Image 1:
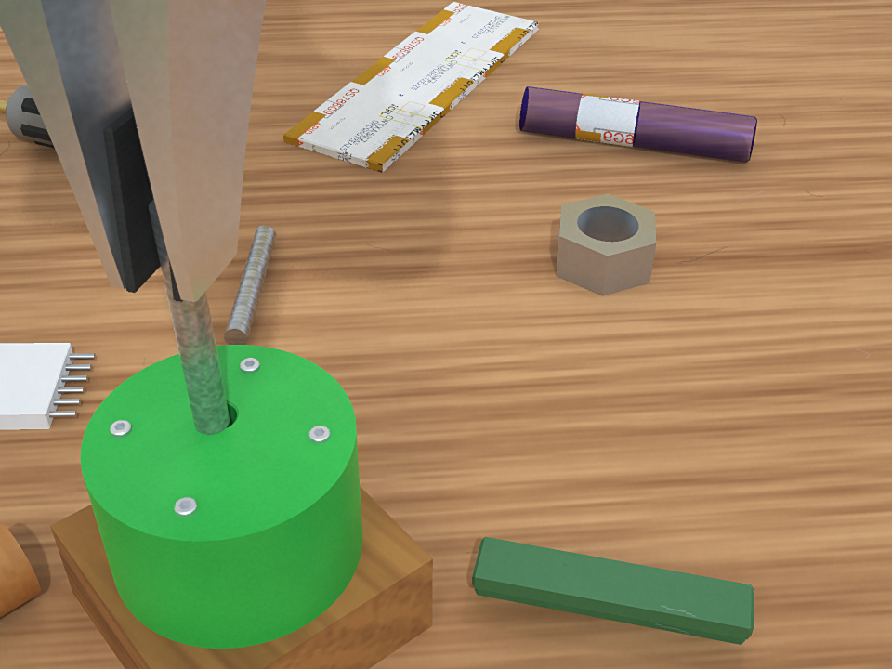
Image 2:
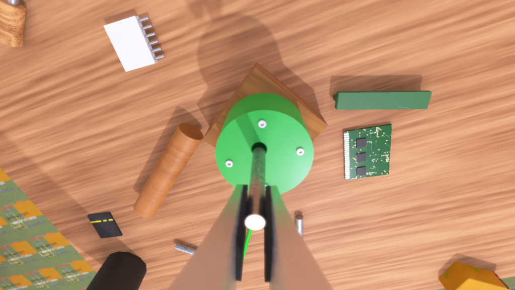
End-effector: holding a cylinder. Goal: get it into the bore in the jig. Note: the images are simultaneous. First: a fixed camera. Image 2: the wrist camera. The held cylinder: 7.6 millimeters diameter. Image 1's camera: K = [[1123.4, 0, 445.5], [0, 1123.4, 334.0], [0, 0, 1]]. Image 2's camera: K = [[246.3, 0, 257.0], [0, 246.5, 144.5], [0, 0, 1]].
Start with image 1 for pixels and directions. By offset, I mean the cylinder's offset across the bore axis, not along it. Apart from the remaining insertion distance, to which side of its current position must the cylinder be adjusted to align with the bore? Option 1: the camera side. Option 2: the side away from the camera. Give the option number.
2
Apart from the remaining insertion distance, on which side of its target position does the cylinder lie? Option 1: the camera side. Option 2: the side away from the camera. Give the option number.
1
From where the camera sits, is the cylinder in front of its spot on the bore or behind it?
in front
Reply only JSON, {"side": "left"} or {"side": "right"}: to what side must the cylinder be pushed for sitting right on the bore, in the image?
{"side": "right"}
